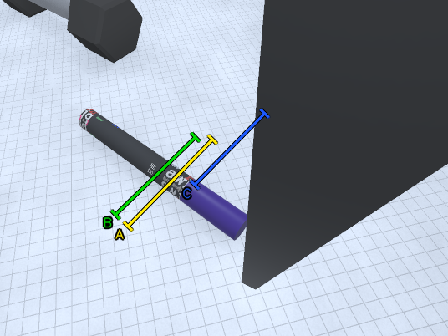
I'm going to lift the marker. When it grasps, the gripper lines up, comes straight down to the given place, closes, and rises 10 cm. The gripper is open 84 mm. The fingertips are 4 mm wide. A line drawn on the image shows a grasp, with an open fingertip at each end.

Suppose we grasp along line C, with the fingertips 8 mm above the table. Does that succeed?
No
